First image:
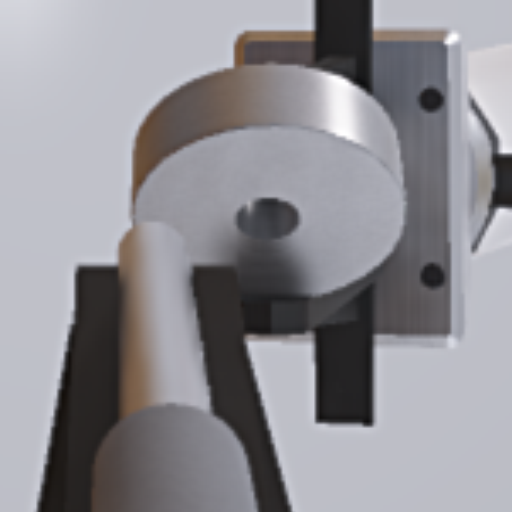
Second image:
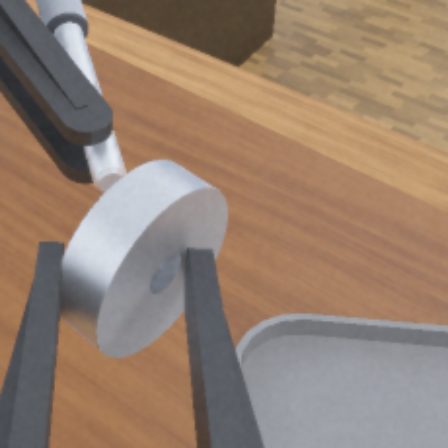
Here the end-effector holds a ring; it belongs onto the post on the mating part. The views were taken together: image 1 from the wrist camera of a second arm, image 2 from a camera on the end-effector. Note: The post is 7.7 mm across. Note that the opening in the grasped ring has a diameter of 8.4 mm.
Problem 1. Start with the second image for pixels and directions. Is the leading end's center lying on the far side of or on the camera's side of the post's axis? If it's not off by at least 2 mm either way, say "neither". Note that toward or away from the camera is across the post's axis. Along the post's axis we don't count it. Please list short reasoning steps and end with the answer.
The second image: leading end at (122, 243), post at (111, 182)
The first image: leading end at (267, 219), post at (151, 252)
Let g be the gap along the axis, d the offset away from the second image's camera, and s the offset to the right in the second image
s ≈ -1.2 mm
In the second image it looks 11.3 mm out along the axis: 0.73 g + 0.69 d = 11.3
In the first image it looks 15.3 mm across the axis (right is positive): -0.95 d + 0.32 s = 15.3
Solving: g = 31.1 mm, d = -16.5 mm
Answer: Camera's side
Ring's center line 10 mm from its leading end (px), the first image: (265, 160)
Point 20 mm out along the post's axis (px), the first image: (147, 203)
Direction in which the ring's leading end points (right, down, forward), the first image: [-0.04, 0.68, -0.73]
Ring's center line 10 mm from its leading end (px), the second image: (163, 272)
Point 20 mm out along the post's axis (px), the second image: (131, 251)
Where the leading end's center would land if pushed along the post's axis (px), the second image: (90, 131)
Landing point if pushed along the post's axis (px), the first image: (294, 298)
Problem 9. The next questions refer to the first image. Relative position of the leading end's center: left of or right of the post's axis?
Right
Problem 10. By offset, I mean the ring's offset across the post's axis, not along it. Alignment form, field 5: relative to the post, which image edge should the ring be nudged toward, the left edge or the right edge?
Left edge
